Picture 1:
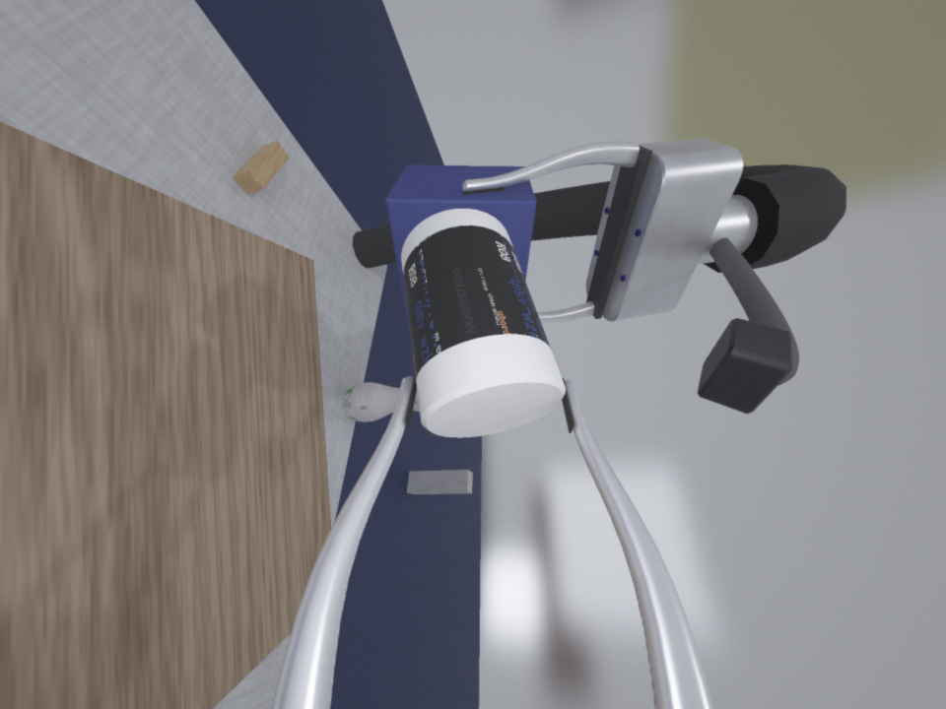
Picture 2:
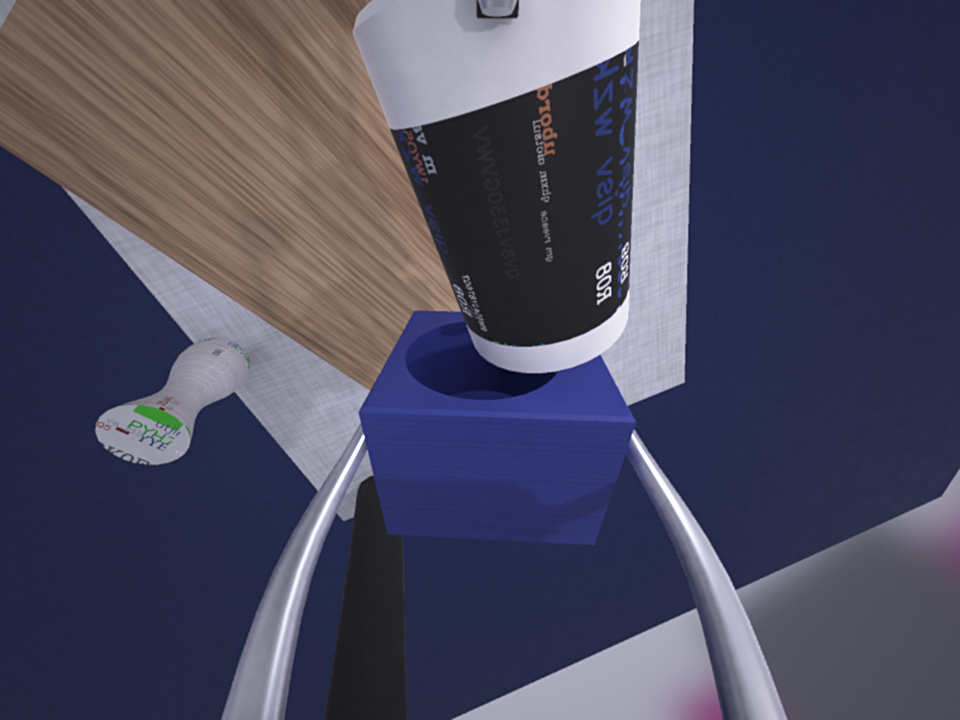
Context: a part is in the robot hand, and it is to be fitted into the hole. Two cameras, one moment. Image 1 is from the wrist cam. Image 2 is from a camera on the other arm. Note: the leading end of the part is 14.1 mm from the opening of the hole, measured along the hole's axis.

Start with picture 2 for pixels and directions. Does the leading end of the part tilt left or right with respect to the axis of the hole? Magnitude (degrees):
15° right
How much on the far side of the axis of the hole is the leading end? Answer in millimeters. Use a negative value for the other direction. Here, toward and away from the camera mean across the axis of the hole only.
7
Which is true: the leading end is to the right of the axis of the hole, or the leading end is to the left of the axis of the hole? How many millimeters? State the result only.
26 mm right
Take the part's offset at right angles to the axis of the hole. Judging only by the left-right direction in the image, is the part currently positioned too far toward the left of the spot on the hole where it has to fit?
No
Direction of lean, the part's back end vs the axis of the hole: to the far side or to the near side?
Near side
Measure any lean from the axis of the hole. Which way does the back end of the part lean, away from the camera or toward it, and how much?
Toward the camera, 14 degrees.
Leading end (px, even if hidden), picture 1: (456, 255)
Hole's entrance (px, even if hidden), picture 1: (466, 281)
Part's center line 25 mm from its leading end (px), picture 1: (464, 286)
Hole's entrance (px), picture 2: (482, 352)
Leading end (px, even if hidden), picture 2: (545, 319)
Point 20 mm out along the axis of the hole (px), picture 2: (483, 309)
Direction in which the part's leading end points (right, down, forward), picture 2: [0.27, 0.69, 0.67]
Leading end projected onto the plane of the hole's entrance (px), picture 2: (541, 348)
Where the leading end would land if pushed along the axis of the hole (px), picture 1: (457, 244)
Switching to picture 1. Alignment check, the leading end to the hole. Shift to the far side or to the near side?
Far side
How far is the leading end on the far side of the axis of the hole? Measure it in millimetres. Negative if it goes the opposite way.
-26
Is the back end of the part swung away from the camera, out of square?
Yes
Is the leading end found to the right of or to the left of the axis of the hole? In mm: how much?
8 mm left
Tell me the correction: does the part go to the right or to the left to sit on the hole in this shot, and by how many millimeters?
To the right, 8 millimeters
